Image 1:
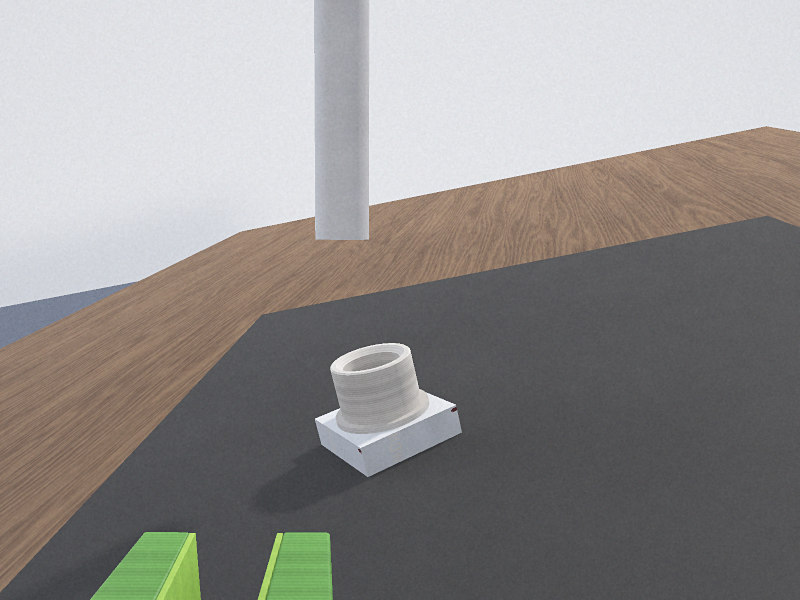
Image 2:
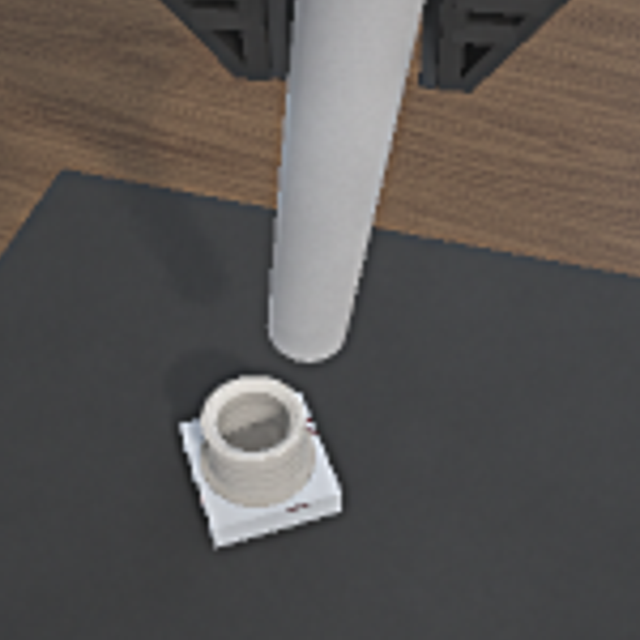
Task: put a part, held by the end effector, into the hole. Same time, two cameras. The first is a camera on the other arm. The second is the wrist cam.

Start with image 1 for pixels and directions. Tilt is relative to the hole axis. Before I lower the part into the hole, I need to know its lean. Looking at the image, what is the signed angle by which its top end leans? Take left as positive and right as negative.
-14°

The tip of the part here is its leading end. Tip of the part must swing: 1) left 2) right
2

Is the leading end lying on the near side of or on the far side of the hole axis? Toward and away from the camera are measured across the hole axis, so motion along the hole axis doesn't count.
Far side

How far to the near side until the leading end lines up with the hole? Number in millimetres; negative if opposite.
13.0

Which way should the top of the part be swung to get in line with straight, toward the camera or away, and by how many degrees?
Toward the camera, 7°

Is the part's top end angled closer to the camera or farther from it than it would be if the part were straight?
It's angled farther from the camera.
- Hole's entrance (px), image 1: (369, 357)
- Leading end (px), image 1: (342, 239)
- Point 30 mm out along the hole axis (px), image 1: (345, 254)
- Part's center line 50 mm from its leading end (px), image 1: (341, 60)
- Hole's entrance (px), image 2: (252, 416)
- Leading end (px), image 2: (307, 325)
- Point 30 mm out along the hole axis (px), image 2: (242, 329)
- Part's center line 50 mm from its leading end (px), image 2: (330, 178)
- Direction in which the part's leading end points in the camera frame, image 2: [-0.10, 0.54, 0.84]
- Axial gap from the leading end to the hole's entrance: 32.5 mm
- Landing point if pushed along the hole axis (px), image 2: (311, 421)
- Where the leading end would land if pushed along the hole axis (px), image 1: (367, 344)
